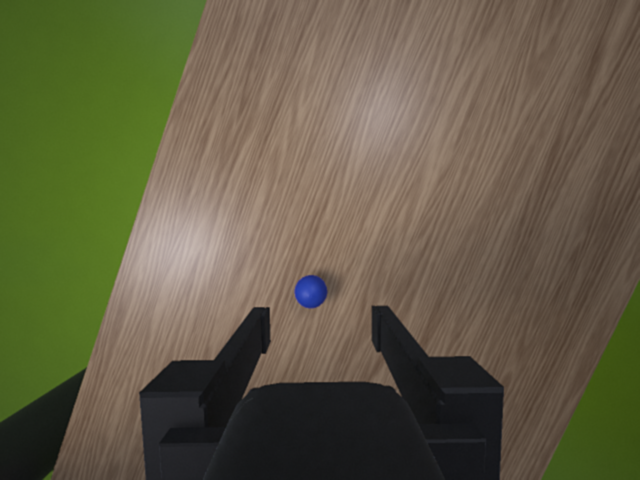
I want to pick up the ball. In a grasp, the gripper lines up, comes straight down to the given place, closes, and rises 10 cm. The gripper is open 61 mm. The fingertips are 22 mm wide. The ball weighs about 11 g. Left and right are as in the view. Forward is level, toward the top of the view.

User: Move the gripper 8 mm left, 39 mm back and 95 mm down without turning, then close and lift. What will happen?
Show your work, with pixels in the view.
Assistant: Open fingertips: [281, 322] and [343, 321]
Their height above the table: 18 mm
Way in: clear.
Between the pads: nothing. They close 3 mm to the side of it.
Answer: The fingers miss it, and close on air.

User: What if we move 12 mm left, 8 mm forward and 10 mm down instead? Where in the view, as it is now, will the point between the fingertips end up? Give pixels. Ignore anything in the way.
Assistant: [301, 305]

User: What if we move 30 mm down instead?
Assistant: [320, 306]

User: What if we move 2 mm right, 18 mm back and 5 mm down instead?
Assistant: [324, 348]

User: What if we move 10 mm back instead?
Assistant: [320, 338]
